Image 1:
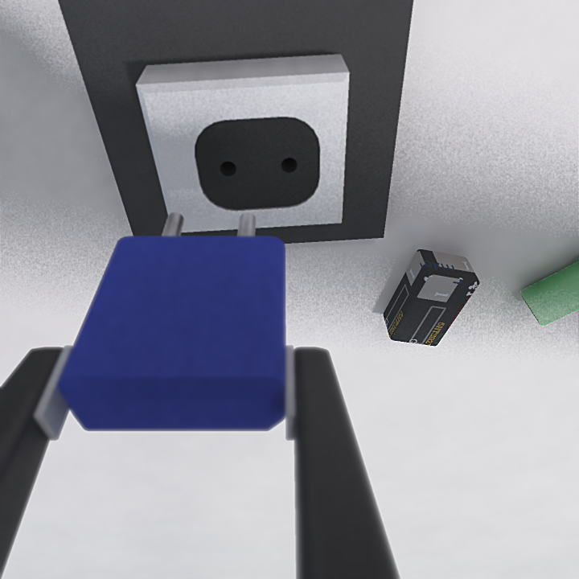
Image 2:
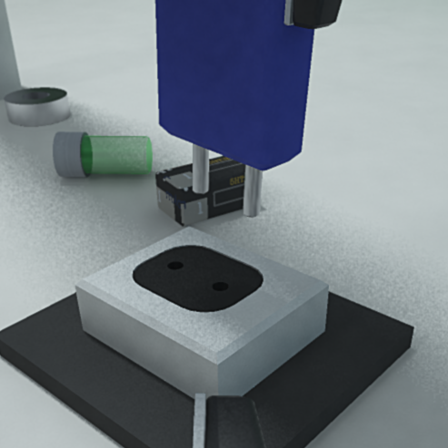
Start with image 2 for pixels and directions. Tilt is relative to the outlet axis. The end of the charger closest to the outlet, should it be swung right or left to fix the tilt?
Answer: It should be swung right.
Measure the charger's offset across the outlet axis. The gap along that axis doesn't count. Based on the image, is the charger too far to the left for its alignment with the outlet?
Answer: No
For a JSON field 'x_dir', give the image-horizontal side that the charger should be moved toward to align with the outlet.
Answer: left
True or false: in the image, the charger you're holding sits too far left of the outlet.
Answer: False
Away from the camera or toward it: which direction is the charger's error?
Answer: Toward the camera.
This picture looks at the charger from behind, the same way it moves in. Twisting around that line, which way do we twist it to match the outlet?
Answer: Counterclockwise.
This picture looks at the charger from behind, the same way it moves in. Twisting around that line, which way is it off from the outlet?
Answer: Clockwise.
